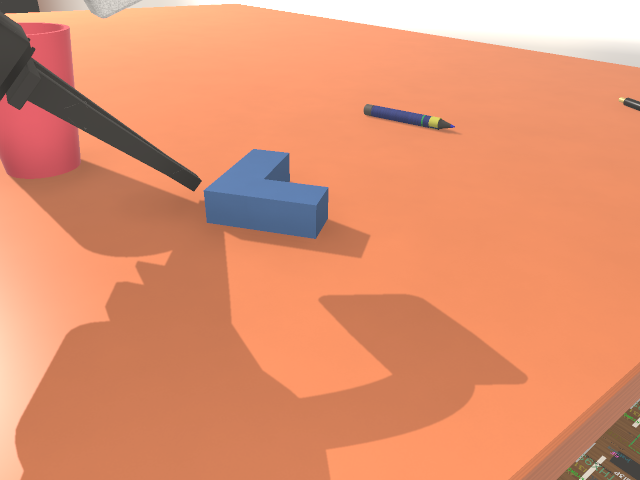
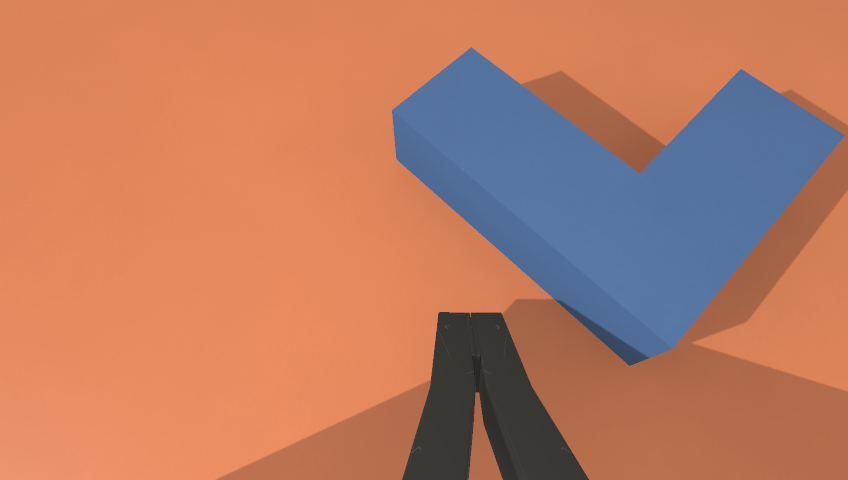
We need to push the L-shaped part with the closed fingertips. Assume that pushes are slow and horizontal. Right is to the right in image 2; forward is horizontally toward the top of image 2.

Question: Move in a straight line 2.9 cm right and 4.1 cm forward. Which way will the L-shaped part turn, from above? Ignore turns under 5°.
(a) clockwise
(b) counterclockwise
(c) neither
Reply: a

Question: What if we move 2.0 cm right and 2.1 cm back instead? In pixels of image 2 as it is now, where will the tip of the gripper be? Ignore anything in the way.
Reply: (571, 432)
